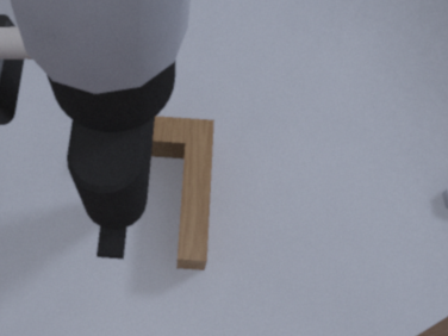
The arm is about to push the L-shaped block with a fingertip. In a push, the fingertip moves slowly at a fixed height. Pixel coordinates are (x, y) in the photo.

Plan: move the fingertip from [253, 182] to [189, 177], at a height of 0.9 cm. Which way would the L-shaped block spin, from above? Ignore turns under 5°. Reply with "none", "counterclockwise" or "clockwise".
none

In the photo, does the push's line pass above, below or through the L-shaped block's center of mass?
Through it

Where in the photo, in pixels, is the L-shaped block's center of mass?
[179, 173]
